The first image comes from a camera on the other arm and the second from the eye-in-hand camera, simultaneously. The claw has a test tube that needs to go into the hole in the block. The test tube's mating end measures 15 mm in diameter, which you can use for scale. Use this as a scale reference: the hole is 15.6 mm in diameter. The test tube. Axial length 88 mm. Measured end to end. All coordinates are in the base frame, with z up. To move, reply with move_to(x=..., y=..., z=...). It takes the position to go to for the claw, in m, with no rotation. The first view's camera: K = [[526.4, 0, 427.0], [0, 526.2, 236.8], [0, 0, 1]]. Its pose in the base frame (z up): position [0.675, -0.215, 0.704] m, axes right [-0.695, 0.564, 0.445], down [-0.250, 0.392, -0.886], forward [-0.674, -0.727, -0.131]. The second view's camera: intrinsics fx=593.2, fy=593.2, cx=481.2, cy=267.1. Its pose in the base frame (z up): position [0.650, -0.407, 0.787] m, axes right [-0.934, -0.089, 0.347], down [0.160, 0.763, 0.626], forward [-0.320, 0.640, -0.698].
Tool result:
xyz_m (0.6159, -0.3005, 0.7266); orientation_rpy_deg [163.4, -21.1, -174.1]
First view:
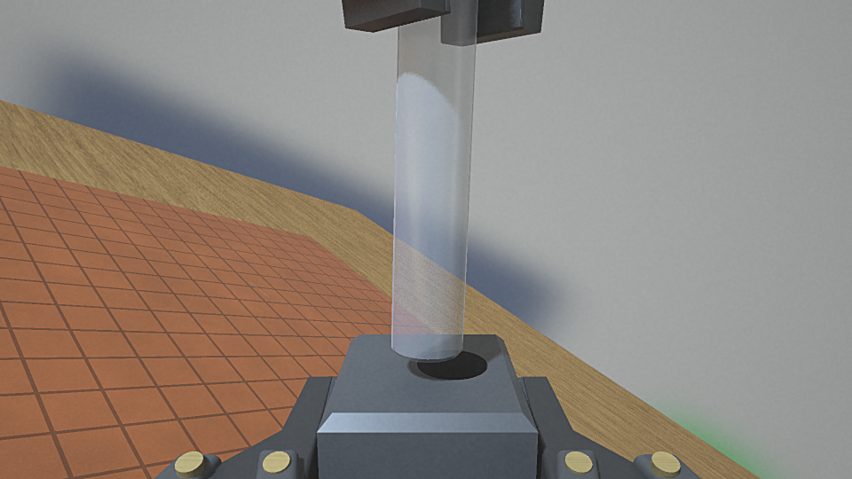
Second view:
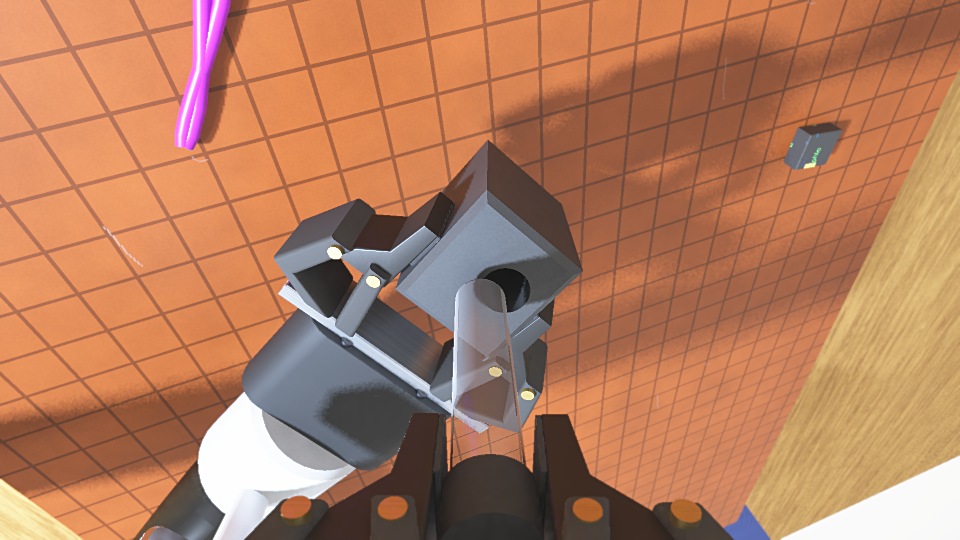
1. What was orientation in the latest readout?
[163.4, -21.1, -174.1]

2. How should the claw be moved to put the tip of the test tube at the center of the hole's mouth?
move_to(x=0.6069, y=-0.2999, z=0.7244)

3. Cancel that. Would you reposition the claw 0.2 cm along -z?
move_to(x=0.6159, y=-0.3005, z=0.7246)
